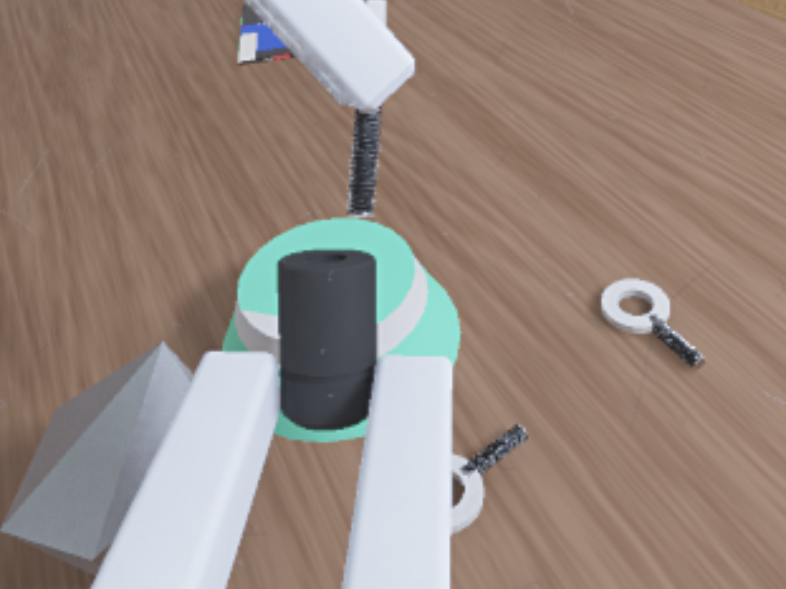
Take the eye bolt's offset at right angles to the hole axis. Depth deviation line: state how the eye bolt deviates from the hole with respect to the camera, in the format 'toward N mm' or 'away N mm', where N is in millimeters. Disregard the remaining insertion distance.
away 15.5 mm
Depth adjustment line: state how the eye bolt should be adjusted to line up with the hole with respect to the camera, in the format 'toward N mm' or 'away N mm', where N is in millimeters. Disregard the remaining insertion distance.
toward 15.5 mm
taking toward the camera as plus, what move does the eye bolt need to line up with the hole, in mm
+15.5 mm
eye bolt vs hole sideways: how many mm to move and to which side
5.4 mm, left
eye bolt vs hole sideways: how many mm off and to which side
5.4 mm, right
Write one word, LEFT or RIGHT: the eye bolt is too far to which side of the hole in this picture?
RIGHT
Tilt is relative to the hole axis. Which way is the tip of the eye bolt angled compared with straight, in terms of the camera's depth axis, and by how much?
Toward the camera, 14.5°
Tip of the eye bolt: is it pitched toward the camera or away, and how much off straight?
Toward, 14.5°
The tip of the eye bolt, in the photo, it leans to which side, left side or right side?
left
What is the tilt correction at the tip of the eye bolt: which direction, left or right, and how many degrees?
Right, 5.9°
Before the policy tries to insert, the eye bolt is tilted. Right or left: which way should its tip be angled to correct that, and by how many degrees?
Right, 5.9 degrees
